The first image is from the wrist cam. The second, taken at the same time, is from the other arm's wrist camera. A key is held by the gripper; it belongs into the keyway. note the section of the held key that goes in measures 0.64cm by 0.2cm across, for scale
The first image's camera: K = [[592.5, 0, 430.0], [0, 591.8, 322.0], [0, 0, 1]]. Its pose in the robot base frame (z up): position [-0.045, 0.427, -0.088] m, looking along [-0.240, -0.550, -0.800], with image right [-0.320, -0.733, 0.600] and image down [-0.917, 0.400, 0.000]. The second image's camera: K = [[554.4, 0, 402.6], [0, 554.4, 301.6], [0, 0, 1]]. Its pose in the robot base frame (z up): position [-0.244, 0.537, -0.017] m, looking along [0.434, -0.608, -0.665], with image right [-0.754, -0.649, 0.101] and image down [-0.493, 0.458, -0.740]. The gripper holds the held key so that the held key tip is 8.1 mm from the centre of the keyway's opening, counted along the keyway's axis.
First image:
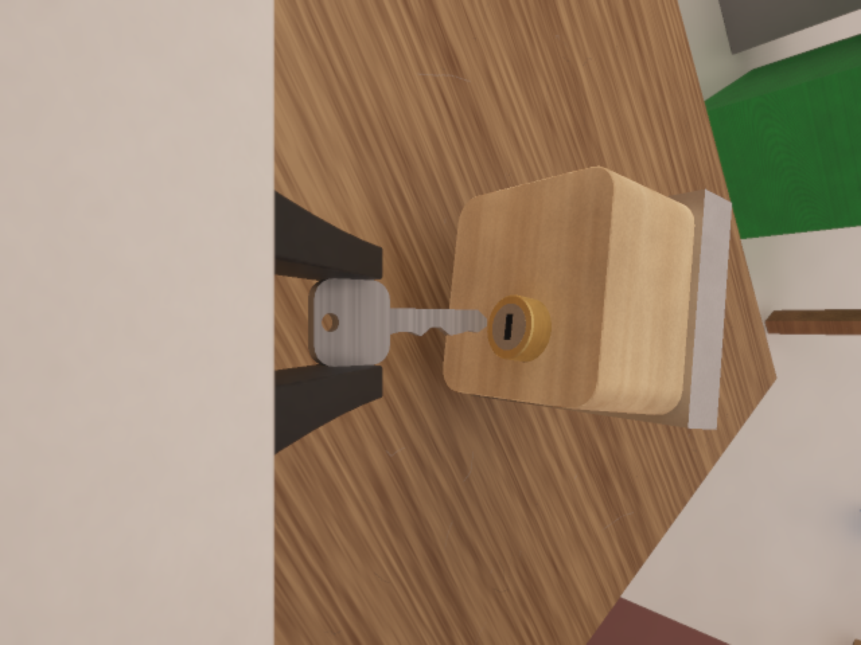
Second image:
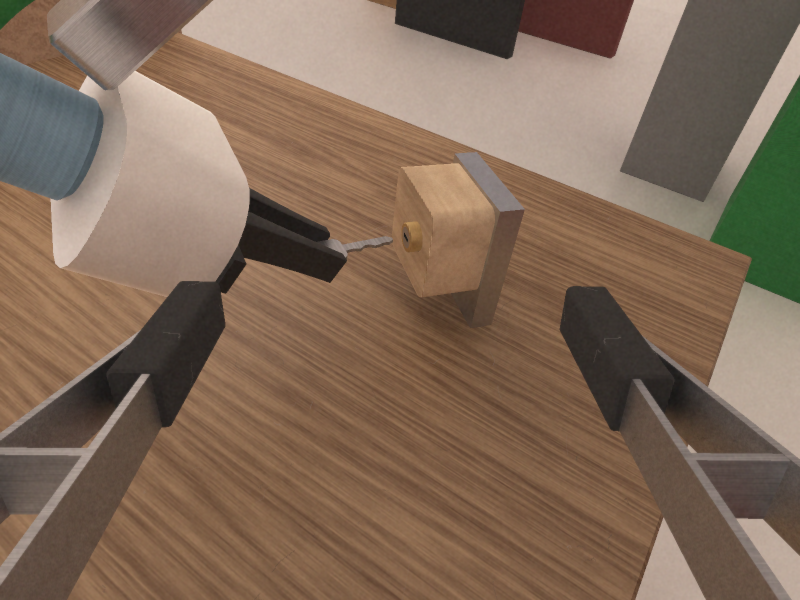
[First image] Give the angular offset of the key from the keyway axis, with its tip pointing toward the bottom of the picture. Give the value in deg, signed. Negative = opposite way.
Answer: -8
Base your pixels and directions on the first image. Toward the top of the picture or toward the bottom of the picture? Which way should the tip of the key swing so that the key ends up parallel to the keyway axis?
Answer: down
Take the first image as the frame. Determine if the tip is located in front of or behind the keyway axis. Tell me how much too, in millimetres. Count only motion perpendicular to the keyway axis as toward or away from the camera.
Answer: behind, 0.6 mm
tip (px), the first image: (484, 322)
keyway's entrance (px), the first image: (508, 326)
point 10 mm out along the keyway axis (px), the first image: (480, 321)
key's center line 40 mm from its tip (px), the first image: (344, 322)
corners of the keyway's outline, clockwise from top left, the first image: (506, 313), (513, 313), (510, 339), (503, 339)
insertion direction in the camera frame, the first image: [0.79, 0.13, 0.59]
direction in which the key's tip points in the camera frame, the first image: [0.80, 0.00, 0.60]
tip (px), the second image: (392, 239)
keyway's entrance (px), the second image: (405, 237)
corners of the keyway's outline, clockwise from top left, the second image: (404, 232), (408, 239), (407, 242), (403, 235)
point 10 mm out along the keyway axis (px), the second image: (389, 239)
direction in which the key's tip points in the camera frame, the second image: [0.90, -0.22, 0.38]
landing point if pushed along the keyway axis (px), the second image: (405, 238)
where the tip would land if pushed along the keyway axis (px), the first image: (507, 326)
